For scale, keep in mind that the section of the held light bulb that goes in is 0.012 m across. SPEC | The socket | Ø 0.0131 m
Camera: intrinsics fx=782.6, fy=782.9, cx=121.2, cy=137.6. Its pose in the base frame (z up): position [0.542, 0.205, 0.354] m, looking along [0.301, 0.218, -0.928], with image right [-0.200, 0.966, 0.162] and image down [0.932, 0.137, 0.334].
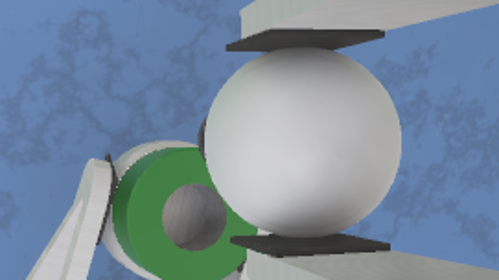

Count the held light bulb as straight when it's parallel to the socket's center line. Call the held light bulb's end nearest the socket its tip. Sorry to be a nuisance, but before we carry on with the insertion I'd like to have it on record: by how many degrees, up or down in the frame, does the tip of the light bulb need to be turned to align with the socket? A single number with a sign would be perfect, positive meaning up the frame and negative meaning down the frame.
-2°
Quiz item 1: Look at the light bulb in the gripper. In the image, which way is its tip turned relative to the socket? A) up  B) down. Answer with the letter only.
A
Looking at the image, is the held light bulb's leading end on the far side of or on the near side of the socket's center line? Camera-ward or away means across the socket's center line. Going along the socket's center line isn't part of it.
Near side
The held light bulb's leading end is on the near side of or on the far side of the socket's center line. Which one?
Near side
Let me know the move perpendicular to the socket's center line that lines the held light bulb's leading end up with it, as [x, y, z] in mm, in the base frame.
[13.4, 3.9, 5.0]
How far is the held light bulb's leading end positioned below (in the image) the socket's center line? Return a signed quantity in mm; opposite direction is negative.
-14.4
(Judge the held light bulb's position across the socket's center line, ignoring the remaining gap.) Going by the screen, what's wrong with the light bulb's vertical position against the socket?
It's high
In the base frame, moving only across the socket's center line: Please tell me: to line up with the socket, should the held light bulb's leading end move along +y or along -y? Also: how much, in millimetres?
+y, 3.9 mm
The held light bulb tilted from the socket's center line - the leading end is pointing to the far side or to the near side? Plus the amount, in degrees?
Far side, 2°
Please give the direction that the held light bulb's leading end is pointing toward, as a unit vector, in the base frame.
[0.32, 0.02, -0.95]
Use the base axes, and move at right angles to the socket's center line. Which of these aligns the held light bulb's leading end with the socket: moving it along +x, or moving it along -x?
+x
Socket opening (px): [194, 217]
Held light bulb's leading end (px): [231, 139]
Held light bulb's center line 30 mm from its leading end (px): [311, 142]
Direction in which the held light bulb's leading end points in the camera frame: [-0.19, -0.01, 0.98]
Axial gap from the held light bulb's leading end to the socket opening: 24.2 mm
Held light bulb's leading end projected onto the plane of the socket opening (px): [185, 140]
